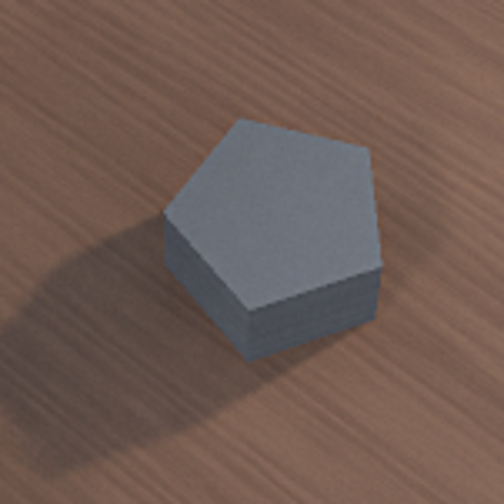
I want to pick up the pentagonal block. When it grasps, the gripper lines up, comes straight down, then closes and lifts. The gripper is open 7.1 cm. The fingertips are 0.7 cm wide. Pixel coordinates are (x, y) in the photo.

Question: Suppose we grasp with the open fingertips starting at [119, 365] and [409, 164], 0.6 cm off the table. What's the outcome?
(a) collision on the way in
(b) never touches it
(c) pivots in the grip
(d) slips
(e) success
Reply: e
